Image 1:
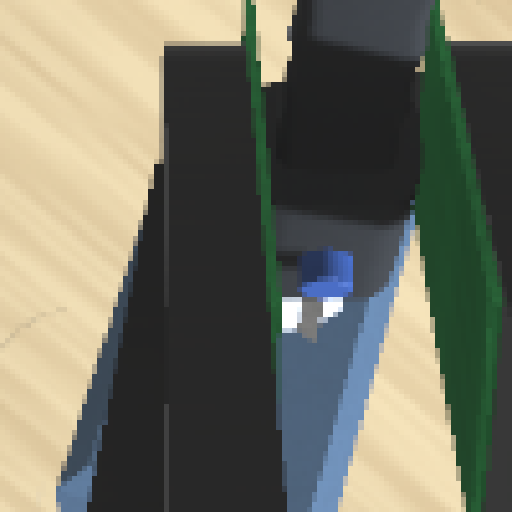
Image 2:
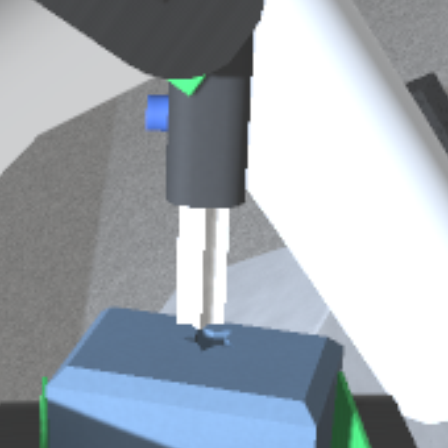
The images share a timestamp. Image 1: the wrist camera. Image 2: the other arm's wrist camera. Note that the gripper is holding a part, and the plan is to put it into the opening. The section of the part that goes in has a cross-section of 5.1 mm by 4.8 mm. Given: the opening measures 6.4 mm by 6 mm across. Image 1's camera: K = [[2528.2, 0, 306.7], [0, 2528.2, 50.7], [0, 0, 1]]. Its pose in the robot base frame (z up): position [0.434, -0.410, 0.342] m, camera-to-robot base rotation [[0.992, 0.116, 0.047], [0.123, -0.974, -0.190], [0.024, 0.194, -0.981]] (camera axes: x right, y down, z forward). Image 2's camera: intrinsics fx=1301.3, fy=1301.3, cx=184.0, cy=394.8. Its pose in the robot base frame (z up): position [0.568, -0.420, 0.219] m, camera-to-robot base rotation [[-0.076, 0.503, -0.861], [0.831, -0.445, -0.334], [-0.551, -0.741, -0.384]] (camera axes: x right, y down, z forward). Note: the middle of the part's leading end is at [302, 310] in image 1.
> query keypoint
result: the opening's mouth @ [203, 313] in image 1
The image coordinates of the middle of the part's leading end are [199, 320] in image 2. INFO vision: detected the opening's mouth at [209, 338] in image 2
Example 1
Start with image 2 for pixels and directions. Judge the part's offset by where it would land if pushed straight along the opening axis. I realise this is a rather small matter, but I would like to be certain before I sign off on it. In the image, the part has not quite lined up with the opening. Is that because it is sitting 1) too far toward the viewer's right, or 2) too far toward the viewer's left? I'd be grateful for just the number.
2
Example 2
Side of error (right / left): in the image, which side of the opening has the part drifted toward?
Left
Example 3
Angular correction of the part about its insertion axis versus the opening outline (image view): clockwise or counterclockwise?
clockwise
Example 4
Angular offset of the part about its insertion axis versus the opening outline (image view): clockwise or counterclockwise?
counterclockwise
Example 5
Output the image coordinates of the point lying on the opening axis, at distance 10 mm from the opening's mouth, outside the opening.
[213, 256]
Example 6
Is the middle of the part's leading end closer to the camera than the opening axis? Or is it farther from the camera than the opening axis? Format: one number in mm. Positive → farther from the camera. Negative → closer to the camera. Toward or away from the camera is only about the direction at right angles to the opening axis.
-6.9
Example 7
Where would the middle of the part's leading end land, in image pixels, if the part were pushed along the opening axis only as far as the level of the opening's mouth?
[197, 366]
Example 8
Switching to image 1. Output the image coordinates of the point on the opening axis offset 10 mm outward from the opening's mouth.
[207, 268]
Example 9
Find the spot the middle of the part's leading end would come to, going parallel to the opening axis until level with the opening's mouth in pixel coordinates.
[298, 335]
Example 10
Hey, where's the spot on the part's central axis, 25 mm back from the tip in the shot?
[328, 183]
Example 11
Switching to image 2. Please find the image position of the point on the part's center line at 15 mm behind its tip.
[205, 186]
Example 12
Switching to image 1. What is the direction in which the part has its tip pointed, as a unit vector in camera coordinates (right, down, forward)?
[-0.06, 0.41, 0.91]
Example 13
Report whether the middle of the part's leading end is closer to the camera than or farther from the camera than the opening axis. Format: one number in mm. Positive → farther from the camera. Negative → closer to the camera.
-0.6
